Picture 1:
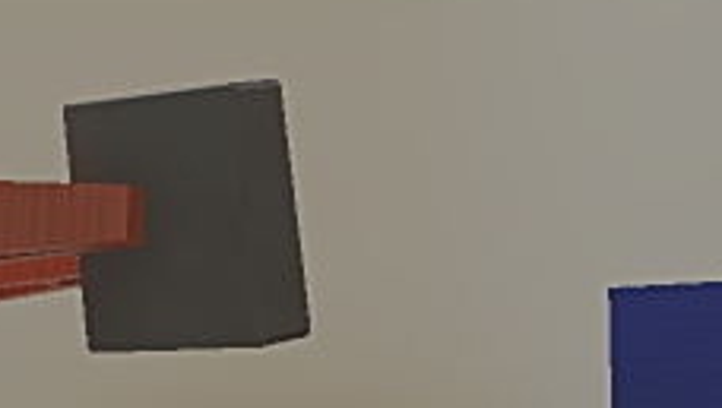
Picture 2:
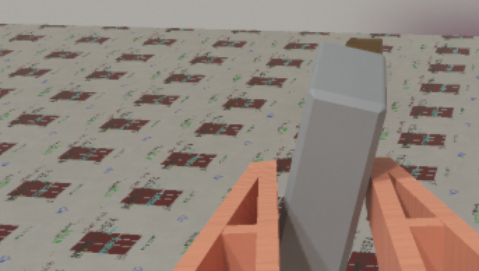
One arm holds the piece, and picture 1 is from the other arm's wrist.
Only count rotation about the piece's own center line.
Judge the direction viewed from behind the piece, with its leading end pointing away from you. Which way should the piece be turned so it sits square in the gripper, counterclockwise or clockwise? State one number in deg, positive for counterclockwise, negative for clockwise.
14
